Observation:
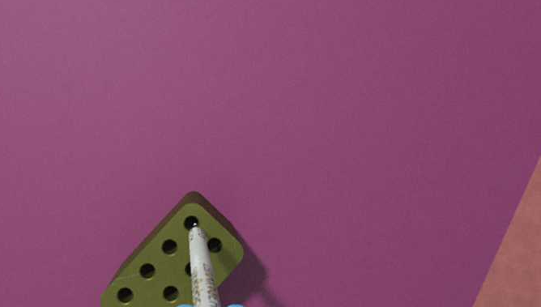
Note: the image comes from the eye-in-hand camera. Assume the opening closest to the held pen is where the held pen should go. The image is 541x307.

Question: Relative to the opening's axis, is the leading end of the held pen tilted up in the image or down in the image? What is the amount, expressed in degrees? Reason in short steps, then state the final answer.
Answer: Leading end at [195, 224]
50 mm back along its center line: [201, 265]
If it were straight, that would be at [193, 259]
The difference has a component of 5.7 px down in the image
At about 2.82 px/mm, that's 5.7 / 2.82 = 2.0 mm
Its back end leans asin(2.0 / 50) = 2° that way, so its leading end points up in the image
Answer: Up, 2°

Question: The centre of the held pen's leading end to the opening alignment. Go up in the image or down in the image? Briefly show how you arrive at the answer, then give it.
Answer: Leading end at [195, 224], opening at [191, 223]
Gap along the axis ≈ 10.1 mm
Pushed straight in, it lands at [195, 219]
Its miss has a component of 4.5 px up in the image
Scale that way ≈ 1.82 px/mm
Offset = 4.5 / 1.82 = 2.5 mm
Answer: Down

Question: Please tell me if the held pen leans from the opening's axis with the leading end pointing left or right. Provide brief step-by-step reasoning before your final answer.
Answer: Leading end at [195, 224]
50 mm back along its center line: [201, 265]
If it were straight, that would be at [193, 259]
The difference has a component of 7.4 px right
At about 2.75 px/mm, that's 7.4 / 2.75 = 2.7 mm
Its back end leans asin(2.7 / 50) = 3° that way, so its leading end points left
Answer: Left
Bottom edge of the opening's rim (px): [191, 231]
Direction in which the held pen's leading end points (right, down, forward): [-0.07, 0.02, 1.00]
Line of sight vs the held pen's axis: 17°
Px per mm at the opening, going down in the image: 1.8
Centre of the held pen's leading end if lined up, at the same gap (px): [191, 228]
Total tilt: 4°
